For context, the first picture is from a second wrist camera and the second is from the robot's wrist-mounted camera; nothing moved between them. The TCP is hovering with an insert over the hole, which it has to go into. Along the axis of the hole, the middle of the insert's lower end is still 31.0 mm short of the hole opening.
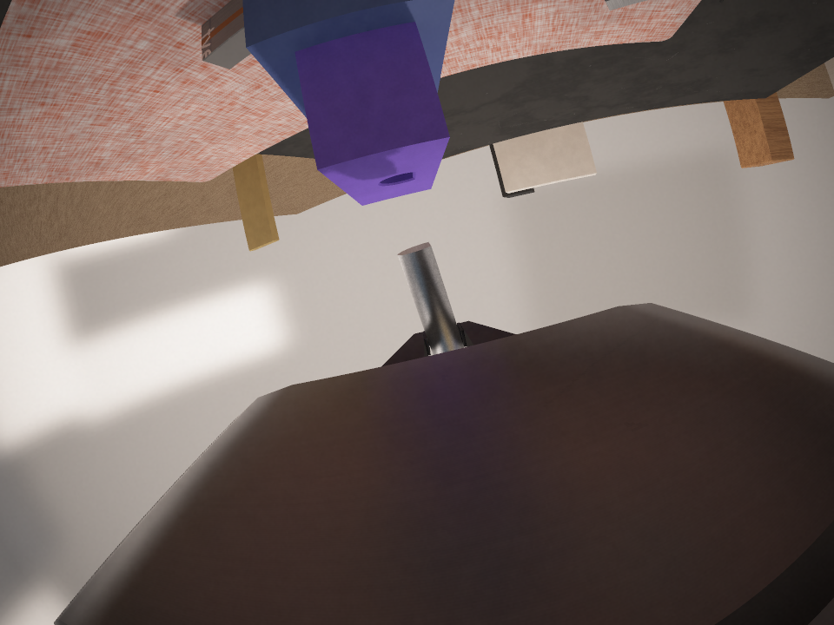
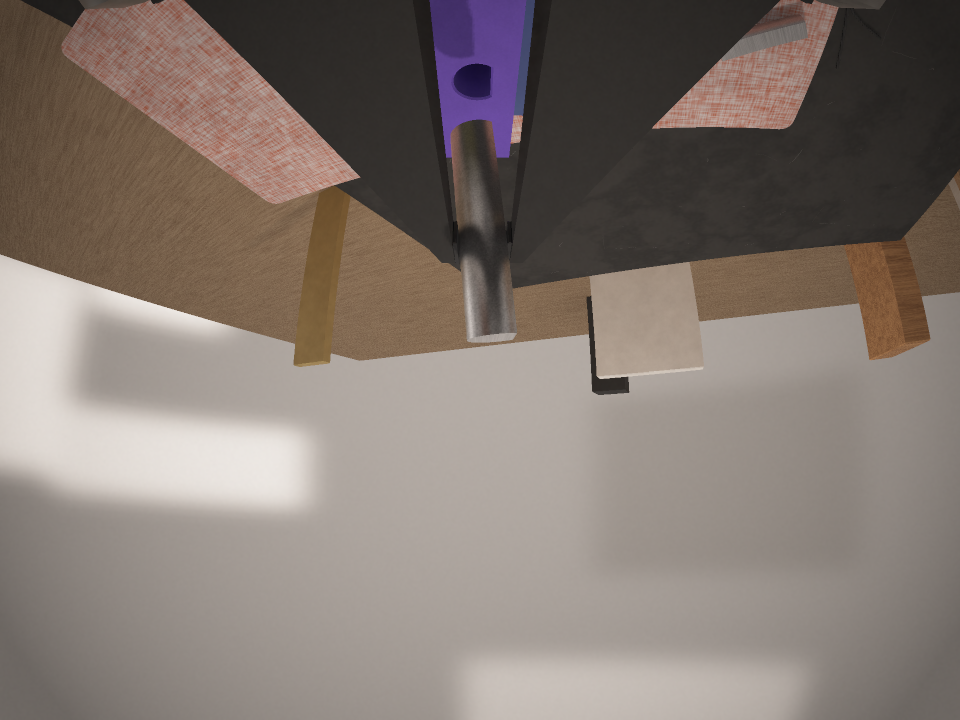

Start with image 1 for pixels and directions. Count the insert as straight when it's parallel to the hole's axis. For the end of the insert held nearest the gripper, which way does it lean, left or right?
right
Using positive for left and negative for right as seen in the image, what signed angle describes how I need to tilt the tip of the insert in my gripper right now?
-5°
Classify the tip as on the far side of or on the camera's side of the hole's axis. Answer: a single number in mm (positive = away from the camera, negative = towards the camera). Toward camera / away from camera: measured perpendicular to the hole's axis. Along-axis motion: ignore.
+0.1
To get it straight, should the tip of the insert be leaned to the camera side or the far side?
Lean it 7° to the far side.
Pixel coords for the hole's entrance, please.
[401, 179]
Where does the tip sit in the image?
[418, 247]
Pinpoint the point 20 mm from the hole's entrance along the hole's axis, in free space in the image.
[412, 223]
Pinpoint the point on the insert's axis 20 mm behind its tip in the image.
[432, 290]
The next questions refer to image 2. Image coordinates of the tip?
[476, 135]
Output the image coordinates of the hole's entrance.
[477, 82]
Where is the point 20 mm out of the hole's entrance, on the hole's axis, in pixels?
[476, 114]
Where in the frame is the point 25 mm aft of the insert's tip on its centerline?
[482, 194]
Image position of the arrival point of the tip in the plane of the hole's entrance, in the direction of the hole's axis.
[477, 82]
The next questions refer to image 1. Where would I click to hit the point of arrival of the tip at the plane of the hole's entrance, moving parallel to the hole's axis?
[401, 179]
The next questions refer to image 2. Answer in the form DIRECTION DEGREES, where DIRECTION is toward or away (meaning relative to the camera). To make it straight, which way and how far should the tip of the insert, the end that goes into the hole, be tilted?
away 7
